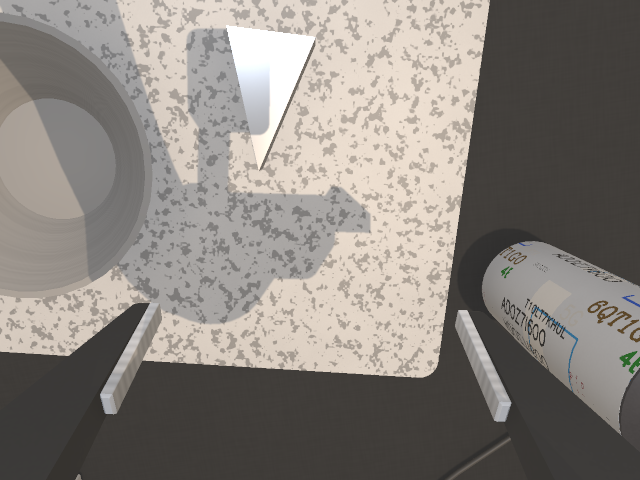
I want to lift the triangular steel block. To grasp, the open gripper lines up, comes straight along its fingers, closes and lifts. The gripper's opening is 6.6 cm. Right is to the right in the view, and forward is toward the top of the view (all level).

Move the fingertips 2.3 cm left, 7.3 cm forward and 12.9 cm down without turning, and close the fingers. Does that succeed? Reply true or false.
false
